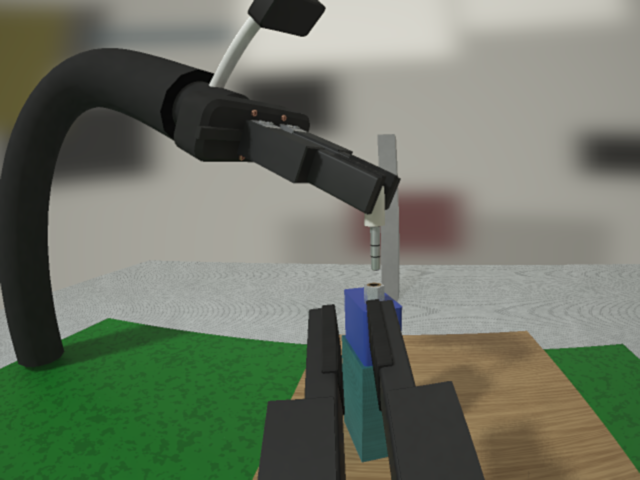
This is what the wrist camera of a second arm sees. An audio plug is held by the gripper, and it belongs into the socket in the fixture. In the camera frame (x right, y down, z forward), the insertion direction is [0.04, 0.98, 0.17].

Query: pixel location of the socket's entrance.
[374, 284]

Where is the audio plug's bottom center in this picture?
[375, 270]

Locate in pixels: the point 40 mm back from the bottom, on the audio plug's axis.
[374, 209]

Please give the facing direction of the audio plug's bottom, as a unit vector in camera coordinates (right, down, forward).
[0.04, 0.98, 0.17]

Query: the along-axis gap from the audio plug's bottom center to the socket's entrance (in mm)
10.2 mm

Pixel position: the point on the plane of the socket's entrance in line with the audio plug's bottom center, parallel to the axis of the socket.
[375, 284]

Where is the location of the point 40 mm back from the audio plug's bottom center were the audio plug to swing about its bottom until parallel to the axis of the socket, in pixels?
[374, 209]

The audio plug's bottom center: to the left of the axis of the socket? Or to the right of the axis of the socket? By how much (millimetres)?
right, 1.2 mm

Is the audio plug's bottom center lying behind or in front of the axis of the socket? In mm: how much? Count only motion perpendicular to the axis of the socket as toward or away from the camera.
Can't tell exactly from this view: probably between 3.0 mm in front and 8.0 mm behind. I'd look again from closer, or from another side.

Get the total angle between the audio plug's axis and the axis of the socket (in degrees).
0°
